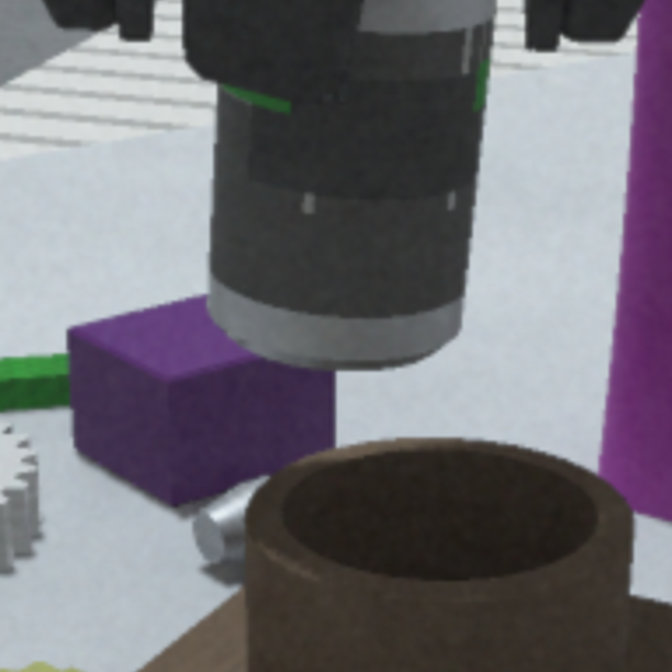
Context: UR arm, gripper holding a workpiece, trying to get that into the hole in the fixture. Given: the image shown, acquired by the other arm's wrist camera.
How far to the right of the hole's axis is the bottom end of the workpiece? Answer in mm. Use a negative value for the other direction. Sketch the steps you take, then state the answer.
Bottom at [333, 330], hole at [439, 511]
Gap along the axis ≈ 18.6 mm
Pushed straight in, it lands at [332, 490]
Its miss has a component of 106.7 px to the left
Scale that way ≈ 9.01 px/mm
Offset = 106.7 / 9.01 = 11.8 mm
Answer: -11.8

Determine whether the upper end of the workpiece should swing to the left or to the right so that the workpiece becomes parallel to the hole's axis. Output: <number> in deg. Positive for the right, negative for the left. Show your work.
Bottom at [333, 330]
20 mm back along its center line: [347, 146]
If it were straight, that would be at [333, 145]
The difference has a component of 14.3 px to the right
At about 9.68 px/mm, that's 14.3 / 9.68 = 1.5 mm
Its upper end leans asin(1.5 / 20) = 4° that way, so its bottom points to the left
Answer: -4

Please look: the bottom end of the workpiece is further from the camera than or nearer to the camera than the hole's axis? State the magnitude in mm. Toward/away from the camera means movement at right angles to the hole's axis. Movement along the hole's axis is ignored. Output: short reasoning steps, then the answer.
Bottom at [333, 330], hole at [439, 511]
Gap along the axis ≈ 18.6 mm
Pushed straight in, it lands at [332, 490]
Its miss has a component of 19.6 px further from the camera
Scale that way ≈ 3.7 px/mm
Offset = 19.6 / 3.7 = 5.3 mm
Answer: further, 5.3 mm

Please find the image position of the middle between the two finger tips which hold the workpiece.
[328, 69]

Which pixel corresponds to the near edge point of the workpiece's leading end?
[330, 370]

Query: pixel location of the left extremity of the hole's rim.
[281, 509]
